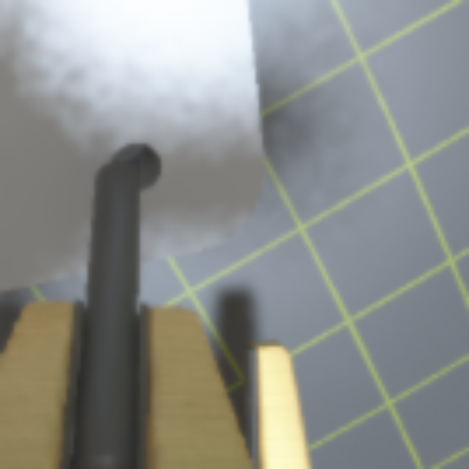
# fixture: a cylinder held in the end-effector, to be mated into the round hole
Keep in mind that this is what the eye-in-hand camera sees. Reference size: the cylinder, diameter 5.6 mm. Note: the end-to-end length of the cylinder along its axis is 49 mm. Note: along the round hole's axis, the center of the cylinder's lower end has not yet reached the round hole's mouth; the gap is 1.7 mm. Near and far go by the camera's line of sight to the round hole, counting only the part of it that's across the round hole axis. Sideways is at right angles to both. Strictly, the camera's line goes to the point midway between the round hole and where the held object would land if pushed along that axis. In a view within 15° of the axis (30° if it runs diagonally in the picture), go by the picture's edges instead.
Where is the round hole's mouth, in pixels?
(135, 167)
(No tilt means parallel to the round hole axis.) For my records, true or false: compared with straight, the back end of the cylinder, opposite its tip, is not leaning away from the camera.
False
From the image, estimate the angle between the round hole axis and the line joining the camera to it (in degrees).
23°
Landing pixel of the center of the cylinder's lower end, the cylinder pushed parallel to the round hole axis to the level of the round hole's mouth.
(116, 172)
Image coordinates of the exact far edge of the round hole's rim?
(145, 190)
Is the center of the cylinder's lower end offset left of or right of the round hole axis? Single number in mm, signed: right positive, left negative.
-2.5
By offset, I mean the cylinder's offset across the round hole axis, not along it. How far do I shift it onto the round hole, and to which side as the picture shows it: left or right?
2.5 mm to the right
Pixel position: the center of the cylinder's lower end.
(118, 177)
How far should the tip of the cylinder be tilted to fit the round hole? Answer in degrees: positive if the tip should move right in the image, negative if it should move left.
-13°
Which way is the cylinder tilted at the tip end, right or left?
Right
